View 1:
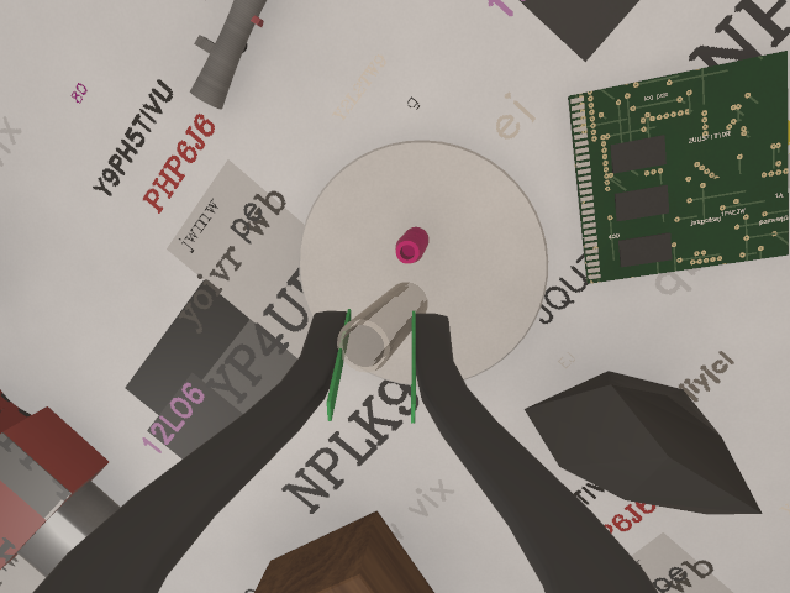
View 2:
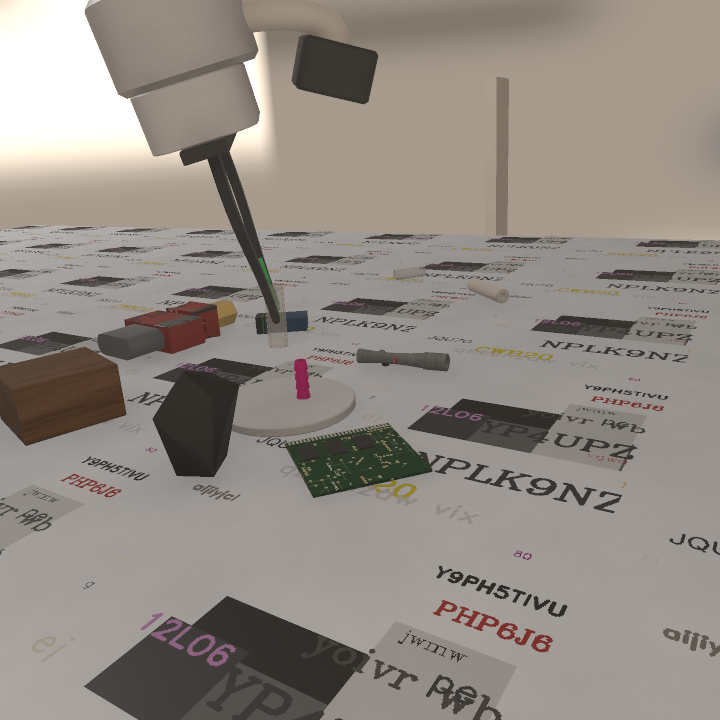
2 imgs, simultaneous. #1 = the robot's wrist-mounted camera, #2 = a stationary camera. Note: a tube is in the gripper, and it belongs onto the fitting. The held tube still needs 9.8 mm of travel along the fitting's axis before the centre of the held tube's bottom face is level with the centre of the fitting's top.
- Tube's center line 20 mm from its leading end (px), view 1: [385, 324]
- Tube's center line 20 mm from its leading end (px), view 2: [275, 311]
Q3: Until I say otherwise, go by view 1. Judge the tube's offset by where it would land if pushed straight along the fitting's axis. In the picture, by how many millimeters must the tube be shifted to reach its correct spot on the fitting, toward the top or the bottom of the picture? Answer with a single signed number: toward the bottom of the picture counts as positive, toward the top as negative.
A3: -11.3 mm
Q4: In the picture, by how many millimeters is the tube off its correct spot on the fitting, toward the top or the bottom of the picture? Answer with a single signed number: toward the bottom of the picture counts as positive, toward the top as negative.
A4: +11.3 mm
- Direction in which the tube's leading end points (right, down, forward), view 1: [0.26, -0.24, 0.93]
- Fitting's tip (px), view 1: [407, 252]
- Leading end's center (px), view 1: [407, 302]
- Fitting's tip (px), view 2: [300, 360]
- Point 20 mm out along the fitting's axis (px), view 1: [397, 267]
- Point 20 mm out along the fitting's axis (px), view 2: [297, 326]
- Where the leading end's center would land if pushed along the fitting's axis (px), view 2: [280, 363]
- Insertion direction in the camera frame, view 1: [0.14, -0.26, 0.96]
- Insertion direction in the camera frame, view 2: [0.06, 0.95, 0.31]
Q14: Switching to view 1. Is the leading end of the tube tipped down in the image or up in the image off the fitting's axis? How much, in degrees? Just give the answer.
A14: 1° down
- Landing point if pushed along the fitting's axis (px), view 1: [411, 293]
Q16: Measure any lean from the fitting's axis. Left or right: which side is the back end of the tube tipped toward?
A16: Left
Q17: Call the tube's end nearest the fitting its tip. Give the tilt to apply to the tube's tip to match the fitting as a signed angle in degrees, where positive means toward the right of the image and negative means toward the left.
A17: -8°
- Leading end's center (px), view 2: [278, 346]
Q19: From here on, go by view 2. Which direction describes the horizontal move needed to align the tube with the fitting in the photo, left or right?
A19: Right
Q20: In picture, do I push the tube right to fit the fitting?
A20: Yes
